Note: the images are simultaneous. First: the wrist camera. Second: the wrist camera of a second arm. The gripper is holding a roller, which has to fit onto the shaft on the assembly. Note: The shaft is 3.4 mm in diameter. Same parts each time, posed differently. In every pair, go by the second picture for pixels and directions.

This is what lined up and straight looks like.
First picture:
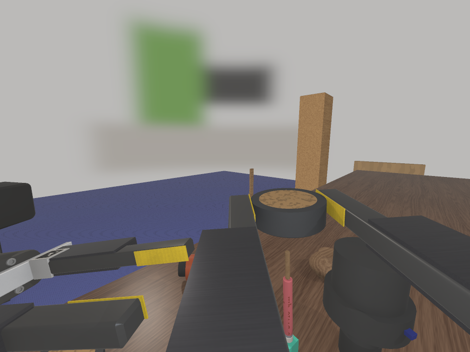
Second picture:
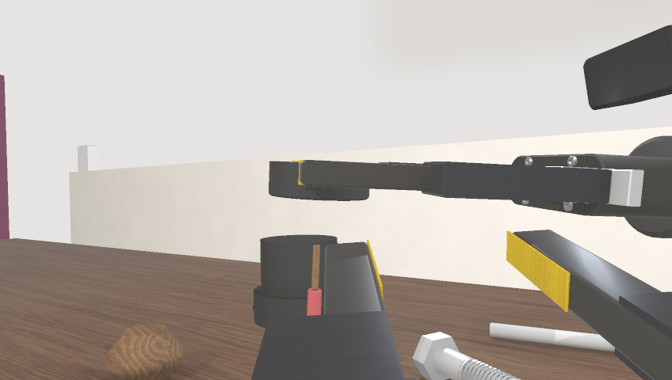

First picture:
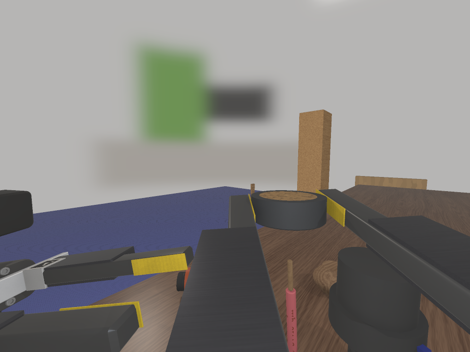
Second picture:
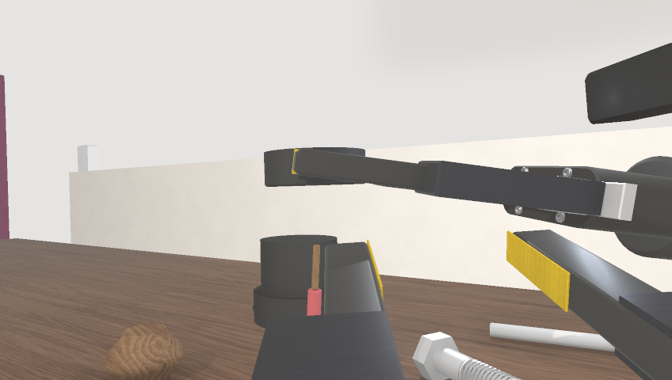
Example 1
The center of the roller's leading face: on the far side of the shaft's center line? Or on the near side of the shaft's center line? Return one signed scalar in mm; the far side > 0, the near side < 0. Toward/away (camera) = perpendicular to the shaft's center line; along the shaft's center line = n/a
-0.8
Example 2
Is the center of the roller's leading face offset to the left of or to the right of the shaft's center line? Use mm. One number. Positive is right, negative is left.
-1.6
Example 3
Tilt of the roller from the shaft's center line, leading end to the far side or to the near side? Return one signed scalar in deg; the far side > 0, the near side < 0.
-2.8
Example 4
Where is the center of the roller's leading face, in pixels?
(315,185)
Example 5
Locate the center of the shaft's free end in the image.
(316,245)
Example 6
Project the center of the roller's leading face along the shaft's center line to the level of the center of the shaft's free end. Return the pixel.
(313,245)
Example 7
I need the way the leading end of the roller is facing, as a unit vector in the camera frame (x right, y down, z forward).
[0.03, 1.00, 0.03]

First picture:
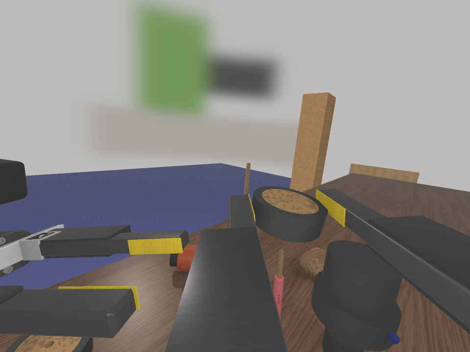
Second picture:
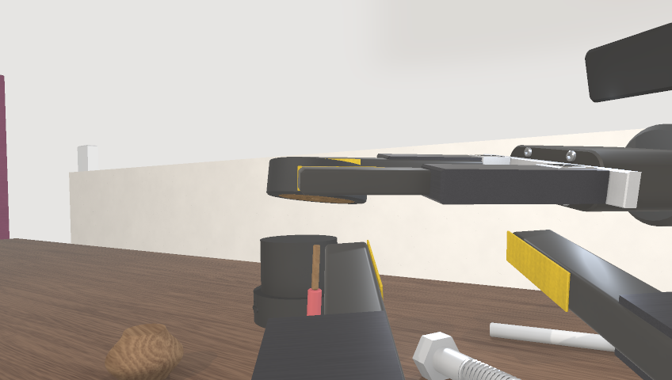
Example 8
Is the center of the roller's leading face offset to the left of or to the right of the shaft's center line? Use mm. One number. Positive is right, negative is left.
-1.1
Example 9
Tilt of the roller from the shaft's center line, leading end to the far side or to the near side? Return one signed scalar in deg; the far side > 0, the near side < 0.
-8.6
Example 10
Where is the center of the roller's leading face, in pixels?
(316,199)
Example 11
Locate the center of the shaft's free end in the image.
(316,245)
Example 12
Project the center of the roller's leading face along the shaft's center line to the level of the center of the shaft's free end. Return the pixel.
(314,244)
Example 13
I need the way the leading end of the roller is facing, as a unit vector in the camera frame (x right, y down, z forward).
[-0.08, 0.99, -0.07]
